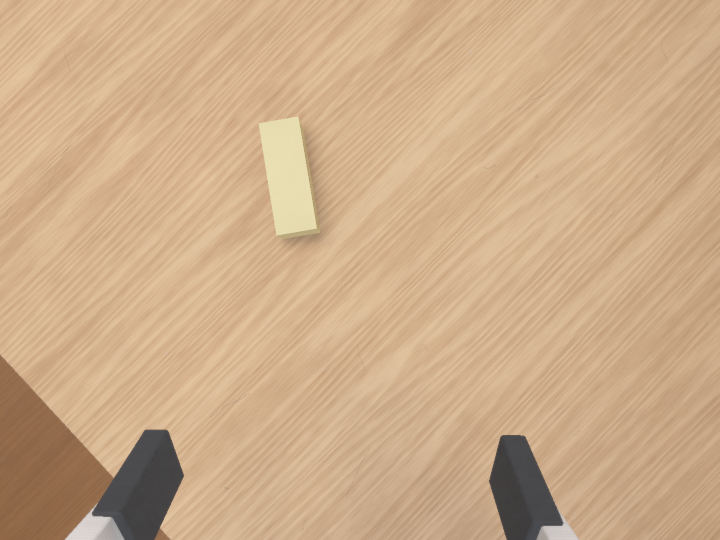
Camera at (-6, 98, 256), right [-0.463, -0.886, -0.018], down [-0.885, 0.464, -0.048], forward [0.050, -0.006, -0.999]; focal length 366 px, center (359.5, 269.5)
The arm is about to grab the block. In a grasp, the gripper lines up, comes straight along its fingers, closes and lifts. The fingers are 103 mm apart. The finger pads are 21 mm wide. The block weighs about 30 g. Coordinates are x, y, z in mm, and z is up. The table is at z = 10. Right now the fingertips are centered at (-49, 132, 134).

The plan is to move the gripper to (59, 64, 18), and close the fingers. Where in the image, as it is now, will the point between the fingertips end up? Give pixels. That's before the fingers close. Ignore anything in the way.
(365, 176)

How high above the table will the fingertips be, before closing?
8 mm

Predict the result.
A finger hits the block on the way in.

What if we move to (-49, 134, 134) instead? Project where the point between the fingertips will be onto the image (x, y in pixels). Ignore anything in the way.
(330, 458)

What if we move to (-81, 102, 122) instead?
(454, 482)

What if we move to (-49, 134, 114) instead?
(336, 433)

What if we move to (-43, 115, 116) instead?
(370, 397)
